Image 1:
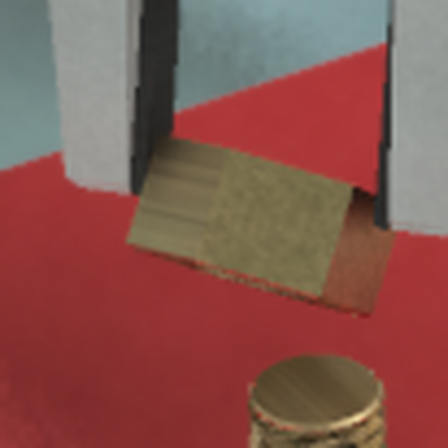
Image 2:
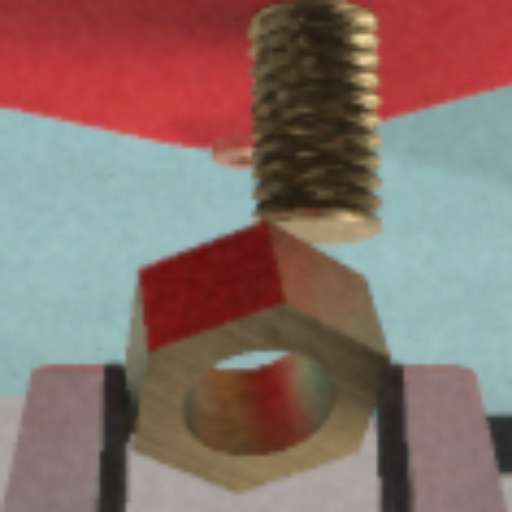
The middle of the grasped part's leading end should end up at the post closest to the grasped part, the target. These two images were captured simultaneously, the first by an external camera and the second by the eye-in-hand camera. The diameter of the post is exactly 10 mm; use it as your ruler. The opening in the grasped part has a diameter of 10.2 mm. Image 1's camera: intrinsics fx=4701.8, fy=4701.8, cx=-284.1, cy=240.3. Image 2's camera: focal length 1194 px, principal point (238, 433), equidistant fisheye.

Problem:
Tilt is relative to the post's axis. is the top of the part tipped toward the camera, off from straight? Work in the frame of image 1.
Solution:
no
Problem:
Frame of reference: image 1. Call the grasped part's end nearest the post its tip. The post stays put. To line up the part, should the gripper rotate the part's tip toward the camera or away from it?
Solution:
Rotate the tip 35° away from the camera.
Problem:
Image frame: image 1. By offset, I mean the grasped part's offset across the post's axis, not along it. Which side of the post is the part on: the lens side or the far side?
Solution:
the far side
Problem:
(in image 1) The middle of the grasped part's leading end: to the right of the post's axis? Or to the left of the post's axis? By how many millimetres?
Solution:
4.6 mm left
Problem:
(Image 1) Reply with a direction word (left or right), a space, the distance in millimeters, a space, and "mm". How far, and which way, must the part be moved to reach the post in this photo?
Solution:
right 4.6 mm
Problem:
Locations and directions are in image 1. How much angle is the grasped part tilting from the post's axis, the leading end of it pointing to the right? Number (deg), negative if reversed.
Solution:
-19
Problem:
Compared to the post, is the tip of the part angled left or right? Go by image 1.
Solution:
Left.
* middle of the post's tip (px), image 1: (315, 389)
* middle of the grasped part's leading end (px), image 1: (248, 282)
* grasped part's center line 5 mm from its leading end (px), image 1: (267, 216)
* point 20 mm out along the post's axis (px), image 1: (307, 153)
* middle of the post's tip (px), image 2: (317, 232)
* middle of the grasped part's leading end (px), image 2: (242, 319)
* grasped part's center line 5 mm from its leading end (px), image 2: (252, 368)
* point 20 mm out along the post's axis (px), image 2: (321, 504)
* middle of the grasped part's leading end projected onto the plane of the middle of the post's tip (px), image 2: (242, 225)
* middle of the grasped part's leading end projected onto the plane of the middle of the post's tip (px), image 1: (251, 360)
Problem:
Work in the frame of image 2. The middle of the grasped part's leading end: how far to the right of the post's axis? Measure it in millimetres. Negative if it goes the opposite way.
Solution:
-5.5
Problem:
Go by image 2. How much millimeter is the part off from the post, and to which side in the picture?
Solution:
5.5 mm to the left
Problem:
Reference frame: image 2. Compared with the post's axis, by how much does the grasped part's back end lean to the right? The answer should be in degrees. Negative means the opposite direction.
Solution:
9
